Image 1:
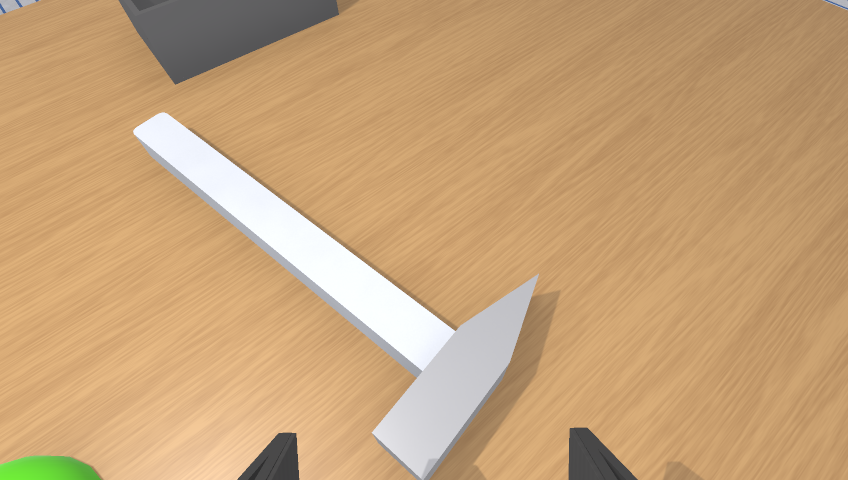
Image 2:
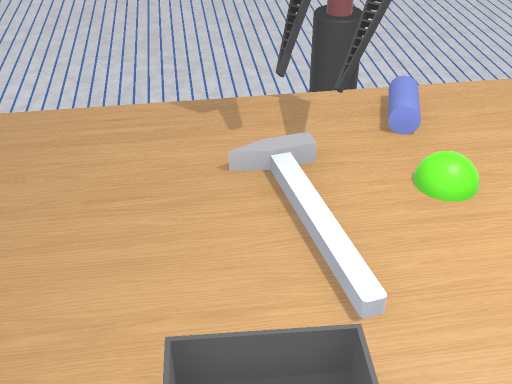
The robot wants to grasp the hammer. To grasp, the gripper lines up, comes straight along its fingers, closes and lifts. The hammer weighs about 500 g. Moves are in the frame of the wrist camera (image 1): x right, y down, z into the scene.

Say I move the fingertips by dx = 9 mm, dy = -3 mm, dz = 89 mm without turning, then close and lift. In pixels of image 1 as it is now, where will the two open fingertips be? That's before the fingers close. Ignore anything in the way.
(372, 358) and (526, 355)

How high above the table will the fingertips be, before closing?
15 mm

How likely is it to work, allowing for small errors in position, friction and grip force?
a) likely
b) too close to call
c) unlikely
b
